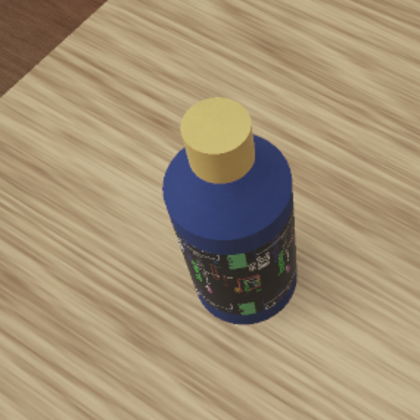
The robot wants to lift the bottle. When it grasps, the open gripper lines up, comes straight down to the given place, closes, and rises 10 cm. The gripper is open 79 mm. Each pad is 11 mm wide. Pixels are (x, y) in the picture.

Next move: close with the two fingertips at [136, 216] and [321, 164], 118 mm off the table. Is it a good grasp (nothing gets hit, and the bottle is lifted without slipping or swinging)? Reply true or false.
false
